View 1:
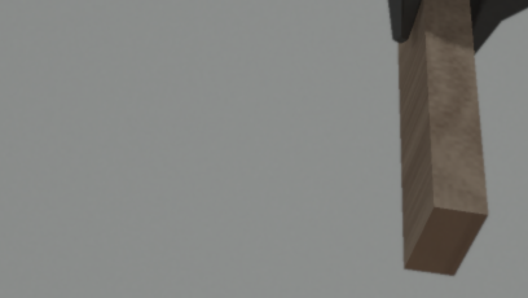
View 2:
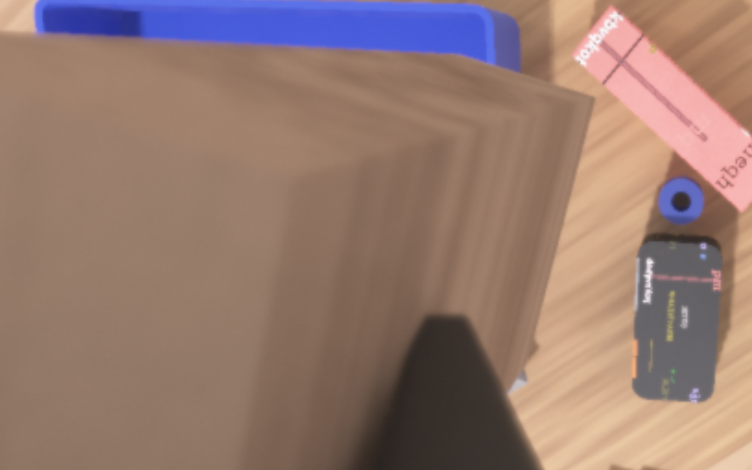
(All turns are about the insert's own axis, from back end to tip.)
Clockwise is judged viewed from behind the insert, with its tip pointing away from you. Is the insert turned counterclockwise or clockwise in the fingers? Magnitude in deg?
16 degrees clockwise

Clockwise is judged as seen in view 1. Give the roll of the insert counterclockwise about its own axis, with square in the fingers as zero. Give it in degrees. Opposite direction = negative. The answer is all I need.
16
